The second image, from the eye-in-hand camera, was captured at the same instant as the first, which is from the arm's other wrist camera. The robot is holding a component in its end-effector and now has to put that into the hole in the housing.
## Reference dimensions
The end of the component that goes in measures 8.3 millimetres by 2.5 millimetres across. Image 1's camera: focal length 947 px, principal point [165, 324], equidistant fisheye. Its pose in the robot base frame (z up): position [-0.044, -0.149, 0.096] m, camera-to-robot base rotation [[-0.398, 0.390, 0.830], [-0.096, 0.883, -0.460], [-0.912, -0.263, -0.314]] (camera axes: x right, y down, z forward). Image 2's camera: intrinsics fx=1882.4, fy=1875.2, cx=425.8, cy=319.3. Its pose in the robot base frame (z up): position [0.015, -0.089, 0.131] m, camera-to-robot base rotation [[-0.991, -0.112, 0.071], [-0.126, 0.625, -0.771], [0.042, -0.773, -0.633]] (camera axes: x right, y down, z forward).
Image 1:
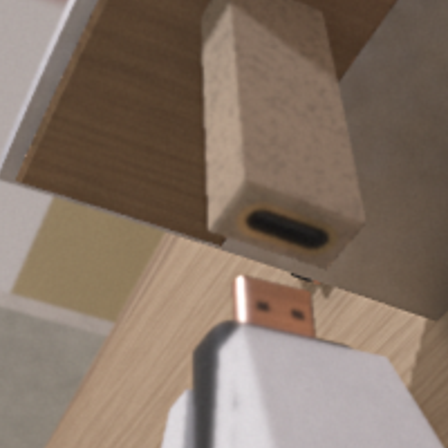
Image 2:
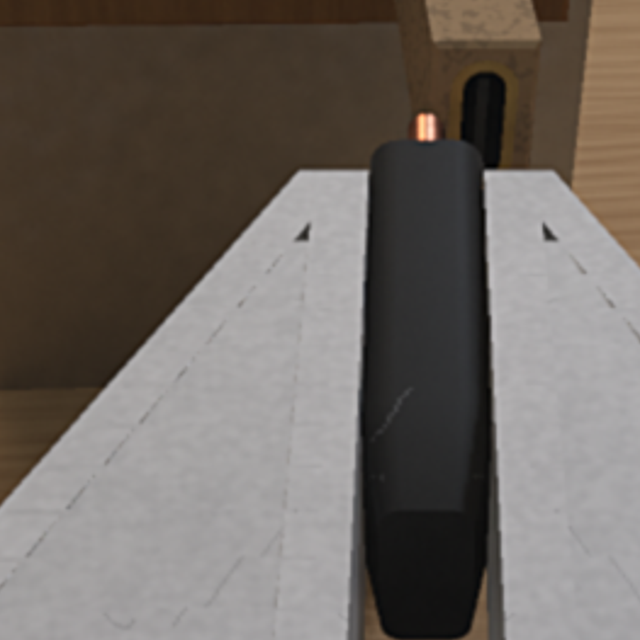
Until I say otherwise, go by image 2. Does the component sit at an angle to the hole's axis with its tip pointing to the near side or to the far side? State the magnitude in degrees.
Near side, 2 degrees
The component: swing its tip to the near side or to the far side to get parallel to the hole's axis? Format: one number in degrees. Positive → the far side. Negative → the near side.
2
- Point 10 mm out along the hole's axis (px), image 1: [296, 310]
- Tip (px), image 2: [426, 162]
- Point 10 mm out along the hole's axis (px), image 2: [499, 209]
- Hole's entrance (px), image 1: [288, 229]
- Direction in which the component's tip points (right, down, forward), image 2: [0.00, -0.67, 0.74]
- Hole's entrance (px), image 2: [482, 125]
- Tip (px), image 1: [272, 288]
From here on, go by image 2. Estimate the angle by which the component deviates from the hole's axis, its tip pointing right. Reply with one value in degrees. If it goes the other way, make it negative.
5
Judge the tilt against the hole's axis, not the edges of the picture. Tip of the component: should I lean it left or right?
Left.
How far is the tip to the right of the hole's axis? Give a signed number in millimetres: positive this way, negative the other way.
-4.2
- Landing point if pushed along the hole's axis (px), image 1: [269, 258]
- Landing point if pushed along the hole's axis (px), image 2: [421, 129]
